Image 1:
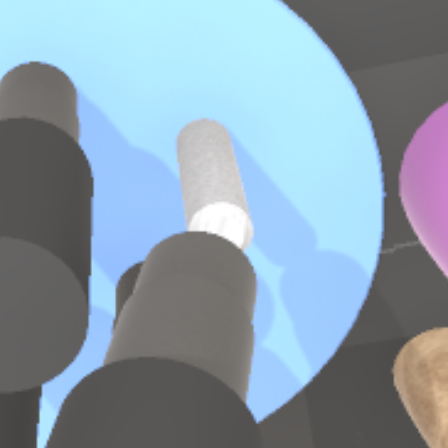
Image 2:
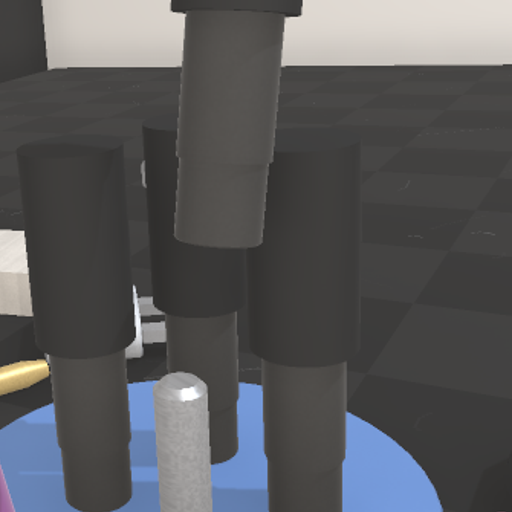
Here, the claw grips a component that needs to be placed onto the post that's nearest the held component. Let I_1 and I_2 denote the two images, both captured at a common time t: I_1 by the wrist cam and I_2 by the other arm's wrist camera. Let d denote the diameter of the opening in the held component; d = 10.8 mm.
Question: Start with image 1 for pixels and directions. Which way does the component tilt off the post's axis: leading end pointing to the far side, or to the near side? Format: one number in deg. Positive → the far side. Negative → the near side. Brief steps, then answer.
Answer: Leading end at (198, 283)
30 mm back along its center line: (169, 401)
If it were straight, that would be at (215, 407)
The difference has a component of 10.4 px to the near side
At about 7.62 px/mm, that's 10.4 / 7.62 = 1.4 mm
Its rear end leans asin(1.4 / 30) = 3° that way, so its leading end points to the far side
Answer: +3
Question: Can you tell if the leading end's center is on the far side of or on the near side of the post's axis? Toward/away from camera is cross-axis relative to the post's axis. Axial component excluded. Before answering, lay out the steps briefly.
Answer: Image 1: leading end at (198, 283), post at (221, 236)
Image 2: leading end at (217, 239), post at (179, 380)
Let g be the gap along the axis, d the offset away from image 1's camera, and s the offset to the right in image 1
s ≈ -4.3 mm
In image 1 it looks 5.5 mm out along the axis: 0.43 g + 0.9 d + 0.02 s = 5.5
In image 2 it looks 24.6 mm out along the axis: 0.89 g + 0.21 d - 0.4 s = 24.6
Solving: g = 27.3 mm, d = -6.8 mm
Answer: near side
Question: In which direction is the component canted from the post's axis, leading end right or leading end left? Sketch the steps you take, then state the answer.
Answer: Leading end at (198, 283)
30 mm back along its center line: (169, 401)
If it were straight, that would be at (215, 407)
The difference has a component of 45.0 px left
At about 9.03 px/mm, that's 45.0 / 9.03 = 5.0 mm
Its rear end leans asin(5.0 / 30) = 10° that way, so its leading end points right
Answer: right
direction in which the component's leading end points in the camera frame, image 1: [0.24, -0.40, 0.88]
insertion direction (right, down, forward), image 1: [0.07, -0.42, 0.90]
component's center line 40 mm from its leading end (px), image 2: (235, 10)
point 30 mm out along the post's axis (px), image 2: (171, 228)
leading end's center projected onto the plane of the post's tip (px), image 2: (222, 377)
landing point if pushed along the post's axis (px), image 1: (186, 201)
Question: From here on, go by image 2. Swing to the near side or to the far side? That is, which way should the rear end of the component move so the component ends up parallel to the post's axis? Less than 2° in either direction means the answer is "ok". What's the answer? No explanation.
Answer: near side
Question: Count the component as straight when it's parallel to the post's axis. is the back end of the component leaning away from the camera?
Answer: yes
